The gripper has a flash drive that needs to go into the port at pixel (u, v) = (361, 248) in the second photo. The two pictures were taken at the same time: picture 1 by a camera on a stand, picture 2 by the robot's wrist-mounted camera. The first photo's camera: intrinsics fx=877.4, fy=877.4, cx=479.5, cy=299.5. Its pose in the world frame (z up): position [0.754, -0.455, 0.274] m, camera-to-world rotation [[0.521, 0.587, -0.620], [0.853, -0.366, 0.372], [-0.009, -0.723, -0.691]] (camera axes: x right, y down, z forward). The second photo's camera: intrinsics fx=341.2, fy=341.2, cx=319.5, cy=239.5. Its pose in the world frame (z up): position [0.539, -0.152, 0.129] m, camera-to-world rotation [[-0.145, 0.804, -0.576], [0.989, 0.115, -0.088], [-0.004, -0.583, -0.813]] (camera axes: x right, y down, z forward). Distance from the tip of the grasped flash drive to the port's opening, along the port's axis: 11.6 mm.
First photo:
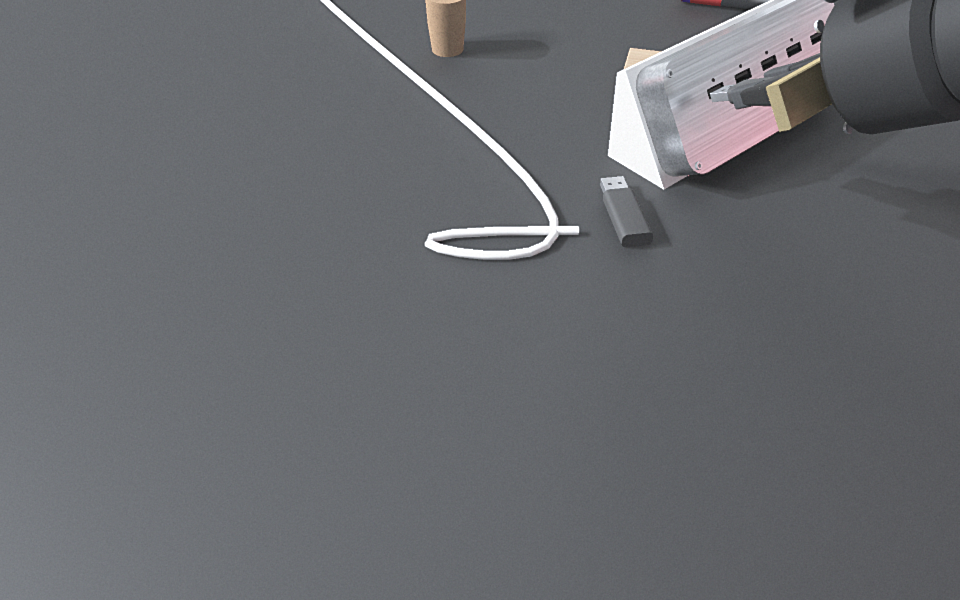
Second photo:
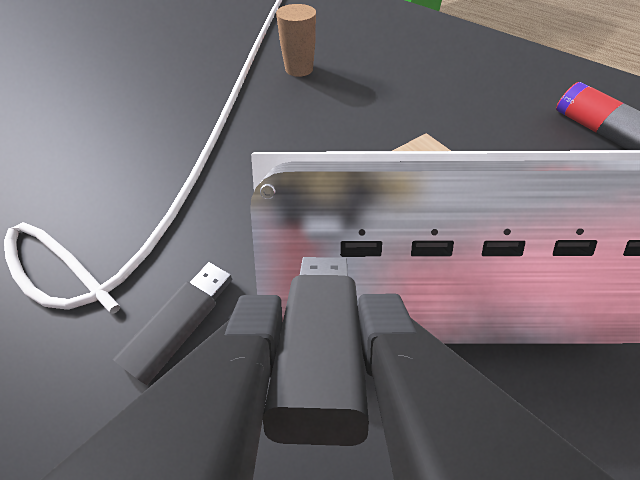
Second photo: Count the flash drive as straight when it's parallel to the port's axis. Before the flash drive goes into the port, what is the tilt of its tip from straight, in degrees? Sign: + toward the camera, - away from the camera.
+4°

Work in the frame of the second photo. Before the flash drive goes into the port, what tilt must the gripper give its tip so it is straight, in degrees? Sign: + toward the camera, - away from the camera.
-4°

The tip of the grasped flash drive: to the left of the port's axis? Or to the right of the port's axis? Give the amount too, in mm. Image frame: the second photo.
11.1 mm left

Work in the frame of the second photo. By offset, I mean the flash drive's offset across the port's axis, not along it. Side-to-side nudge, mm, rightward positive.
11.1 mm

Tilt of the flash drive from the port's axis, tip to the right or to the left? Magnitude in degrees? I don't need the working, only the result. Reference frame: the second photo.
3 degrees right

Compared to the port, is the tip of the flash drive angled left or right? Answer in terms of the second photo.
Right.

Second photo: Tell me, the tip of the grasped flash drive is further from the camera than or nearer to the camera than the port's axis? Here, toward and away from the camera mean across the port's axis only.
nearer

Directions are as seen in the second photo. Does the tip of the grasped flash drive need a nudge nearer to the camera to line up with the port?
no

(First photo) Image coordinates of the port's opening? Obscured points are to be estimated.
(716, 90)

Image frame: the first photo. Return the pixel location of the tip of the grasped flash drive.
(719, 93)

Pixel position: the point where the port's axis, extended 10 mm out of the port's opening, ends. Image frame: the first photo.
(731, 87)

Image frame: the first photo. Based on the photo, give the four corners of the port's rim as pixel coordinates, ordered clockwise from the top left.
(706, 89), (722, 81), (725, 91), (709, 99)

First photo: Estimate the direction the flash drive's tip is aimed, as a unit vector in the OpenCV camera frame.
[-0.52, -0.12, 0.84]

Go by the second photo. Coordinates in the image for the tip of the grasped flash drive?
(324, 264)

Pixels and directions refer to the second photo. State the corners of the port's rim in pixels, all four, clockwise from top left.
(340, 240), (382, 240), (381, 256), (340, 256)

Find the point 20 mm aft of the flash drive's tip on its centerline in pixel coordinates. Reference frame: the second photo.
(322, 308)

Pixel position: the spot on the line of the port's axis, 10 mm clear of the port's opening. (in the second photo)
(365, 262)

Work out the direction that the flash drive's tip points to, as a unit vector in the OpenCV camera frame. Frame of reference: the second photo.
[0.04, -0.42, 0.91]

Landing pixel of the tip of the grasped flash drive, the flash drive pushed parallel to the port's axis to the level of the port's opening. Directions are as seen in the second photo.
(324, 248)

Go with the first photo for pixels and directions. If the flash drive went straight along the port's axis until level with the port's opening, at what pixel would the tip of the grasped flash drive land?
(701, 97)
